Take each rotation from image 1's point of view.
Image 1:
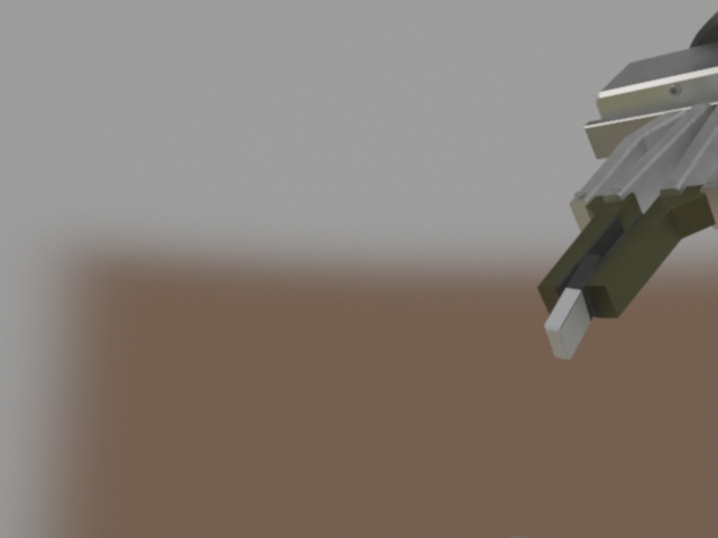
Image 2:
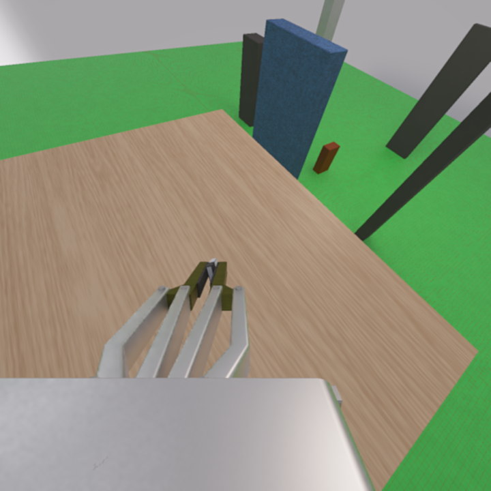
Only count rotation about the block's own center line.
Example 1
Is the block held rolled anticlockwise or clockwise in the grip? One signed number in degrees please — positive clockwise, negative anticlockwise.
13

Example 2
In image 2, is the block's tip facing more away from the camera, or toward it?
Away

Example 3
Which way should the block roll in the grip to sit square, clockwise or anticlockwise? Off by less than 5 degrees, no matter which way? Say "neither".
Anticlockwise
